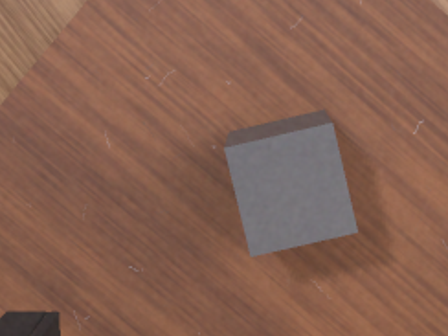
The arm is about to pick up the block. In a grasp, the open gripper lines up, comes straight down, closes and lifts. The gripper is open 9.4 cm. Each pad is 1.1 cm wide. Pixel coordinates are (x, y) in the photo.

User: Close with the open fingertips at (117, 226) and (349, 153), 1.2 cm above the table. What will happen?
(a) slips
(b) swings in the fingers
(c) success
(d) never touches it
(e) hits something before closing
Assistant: c
